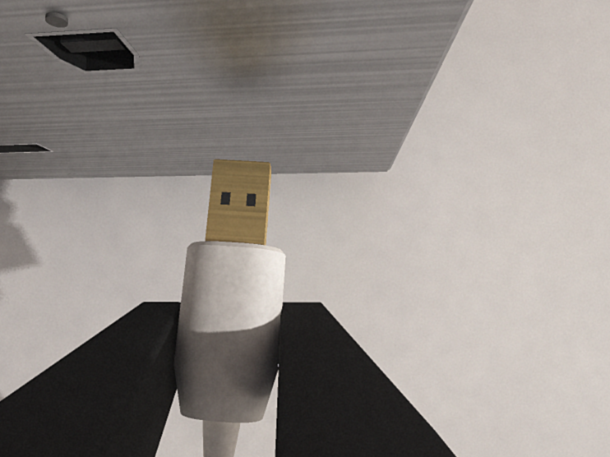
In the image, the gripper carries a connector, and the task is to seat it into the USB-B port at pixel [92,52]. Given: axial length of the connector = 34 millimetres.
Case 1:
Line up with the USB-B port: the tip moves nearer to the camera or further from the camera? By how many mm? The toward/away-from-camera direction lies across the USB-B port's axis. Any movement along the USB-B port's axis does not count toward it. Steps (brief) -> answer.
Tip at (244, 168), USB-B port at (92, 52)
Gap along the axis ≈ 8.0 mm
Pushed straight in, it lands at (245, 116)
Its miss has a component of 47.9 px further from the camera
Scale that way ≈ 3.09 px/mm
Offset = 47.9 / 3.09 = 15.5 mm
Answer: Nearer, 15.5 mm
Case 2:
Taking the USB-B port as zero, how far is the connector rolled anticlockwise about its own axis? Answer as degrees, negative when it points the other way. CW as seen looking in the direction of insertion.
-5
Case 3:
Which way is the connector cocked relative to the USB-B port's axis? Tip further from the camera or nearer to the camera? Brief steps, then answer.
If it were straight, the connector would be seen about 76° from end-on
It's seen about 72° from end-on
Its tail end leans 76 - 72 = 4° nearer to the camera, so its tip points further from the camera
Answer: Further
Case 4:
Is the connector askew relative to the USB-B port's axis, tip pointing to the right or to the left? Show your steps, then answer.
Tip at (244, 168)
30 mm back along its center line: (225, 382)
If it were straight, that would be at (240, 380)
The difference has a component of 16.8 px to the left
At about 7.35 px/mm, that's 16.8 / 7.35 = 2.3 mm
Its tail end leans asin(2.3 / 30) = 4° that way, so its tip points to the right
Answer: Right
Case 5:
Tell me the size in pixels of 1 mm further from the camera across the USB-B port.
4.6
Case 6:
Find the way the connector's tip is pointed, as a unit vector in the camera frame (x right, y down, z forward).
[0.07, -0.97, 0.23]
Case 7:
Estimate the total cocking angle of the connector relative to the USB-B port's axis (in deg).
6°
